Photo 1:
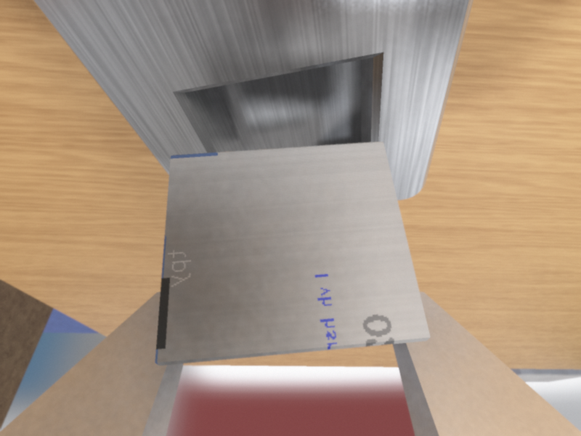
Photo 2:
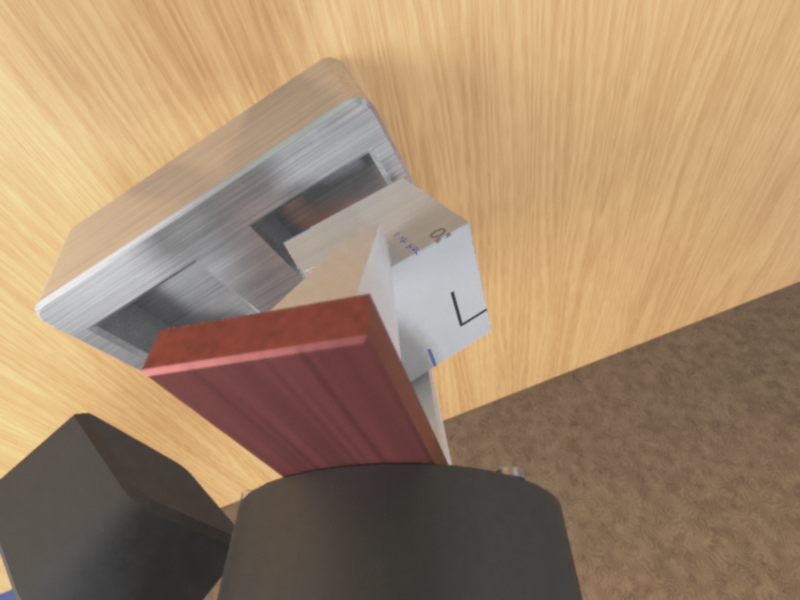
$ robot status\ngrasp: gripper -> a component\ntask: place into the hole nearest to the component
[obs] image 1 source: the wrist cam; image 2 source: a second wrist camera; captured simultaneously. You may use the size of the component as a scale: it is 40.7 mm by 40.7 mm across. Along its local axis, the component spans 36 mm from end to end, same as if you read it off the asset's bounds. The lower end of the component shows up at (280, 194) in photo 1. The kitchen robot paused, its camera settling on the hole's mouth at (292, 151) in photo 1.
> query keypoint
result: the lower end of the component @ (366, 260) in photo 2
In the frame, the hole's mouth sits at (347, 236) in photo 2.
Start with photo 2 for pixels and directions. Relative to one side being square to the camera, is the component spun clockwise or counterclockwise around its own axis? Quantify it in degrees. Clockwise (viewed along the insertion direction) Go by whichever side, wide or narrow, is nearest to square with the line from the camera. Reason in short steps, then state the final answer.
Across its leading end, its midline runs from (313, 290) to (417, 231)
Square to the camera, that would run from (321, 300) to (411, 220)
So it's rolled about 14° clockwise
So: Clockwise, 14°
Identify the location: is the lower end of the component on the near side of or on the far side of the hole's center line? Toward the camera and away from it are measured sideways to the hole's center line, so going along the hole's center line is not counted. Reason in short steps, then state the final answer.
Photo 2: leading end at (366, 260), hole at (347, 236)
Photo 1: leading end at (280, 194), hole at (292, 151)
Let g be the gap along the axis, d the offset away from photo 2's camera, and s the offset to the right in photo 2
s ≈ 3.2 mm
In photo 2 it looks 9.5 mm out along the axis: 0.59 g + 0.81 d - 0.01 s = 9.5
In photo 1 it looks -3.0 mm across the axis (right is positive): -1.0 d - 0.05 s = -3.0
Solving: g = 12.3 mm, d = 2.8 mm
So: Far side
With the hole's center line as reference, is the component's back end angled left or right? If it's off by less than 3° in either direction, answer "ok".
Right
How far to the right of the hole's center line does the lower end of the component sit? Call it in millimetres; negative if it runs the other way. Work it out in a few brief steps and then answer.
Leading end at (366, 260), hole at (347, 236)
Gap along the axis ≈ 12.2 mm
Pushed straight in, it lands at (358, 239)
Its miss has a component of 9.1 px right
Scale that way ≈ 2.89 px/mm
Offset = 9.1 / 2.89 = 3.1 mm
So: 3.1
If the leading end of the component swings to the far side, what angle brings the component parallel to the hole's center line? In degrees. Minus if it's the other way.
-5
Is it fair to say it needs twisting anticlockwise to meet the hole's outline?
Yes
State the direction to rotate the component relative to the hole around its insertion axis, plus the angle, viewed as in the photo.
counterclockwise, 11°
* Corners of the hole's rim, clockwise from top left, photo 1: (183, 97), (374, 61), (370, 190), (242, 205)
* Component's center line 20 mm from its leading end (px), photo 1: (286, 272)
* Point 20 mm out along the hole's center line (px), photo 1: (292, 213)
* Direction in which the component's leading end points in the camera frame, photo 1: [-0.08, -0.92, 0.38]
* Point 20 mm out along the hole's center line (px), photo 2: (360, 272)
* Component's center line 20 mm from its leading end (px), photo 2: (393, 290)
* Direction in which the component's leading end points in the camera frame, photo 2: [-0.45, -0.52, 0.73]
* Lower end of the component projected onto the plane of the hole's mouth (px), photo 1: (281, 159)
